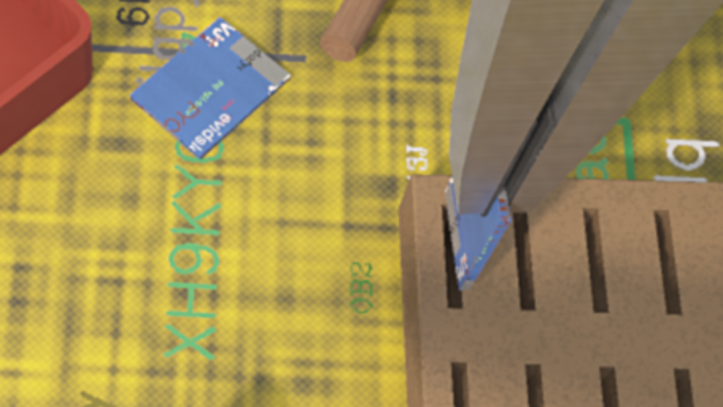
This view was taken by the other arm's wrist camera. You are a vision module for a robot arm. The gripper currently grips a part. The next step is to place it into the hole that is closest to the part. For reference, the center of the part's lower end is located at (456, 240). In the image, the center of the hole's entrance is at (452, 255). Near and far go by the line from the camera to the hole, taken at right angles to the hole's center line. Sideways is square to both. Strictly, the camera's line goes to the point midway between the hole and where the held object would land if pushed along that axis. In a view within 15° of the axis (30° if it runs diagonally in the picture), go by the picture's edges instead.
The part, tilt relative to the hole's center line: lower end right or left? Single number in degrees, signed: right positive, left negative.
-1

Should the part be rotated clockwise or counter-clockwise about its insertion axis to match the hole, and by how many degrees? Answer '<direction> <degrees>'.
clockwise 4

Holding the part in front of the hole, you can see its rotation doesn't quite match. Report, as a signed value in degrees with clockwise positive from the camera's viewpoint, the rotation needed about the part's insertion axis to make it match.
+4 degrees

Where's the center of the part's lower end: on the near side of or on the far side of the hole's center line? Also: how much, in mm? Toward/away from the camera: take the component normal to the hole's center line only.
Far side, 1.8 mm

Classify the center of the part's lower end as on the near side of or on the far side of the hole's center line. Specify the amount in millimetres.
Far side, 1.8 mm

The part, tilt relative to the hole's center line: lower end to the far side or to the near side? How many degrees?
Near side, 2°

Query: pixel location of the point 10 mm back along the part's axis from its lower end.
(468, 218)

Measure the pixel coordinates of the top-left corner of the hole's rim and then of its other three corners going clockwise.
(441, 203), (456, 204), (463, 309), (447, 308)

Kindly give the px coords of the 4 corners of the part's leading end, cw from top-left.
(444, 191), (454, 191), (469, 290), (459, 290)

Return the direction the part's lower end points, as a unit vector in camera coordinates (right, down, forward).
[-0.02, 0.39, 0.92]

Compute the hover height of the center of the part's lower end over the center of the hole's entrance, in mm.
3.9 mm

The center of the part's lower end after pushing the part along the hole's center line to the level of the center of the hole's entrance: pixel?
(452, 247)

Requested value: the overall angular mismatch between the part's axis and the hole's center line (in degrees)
2°
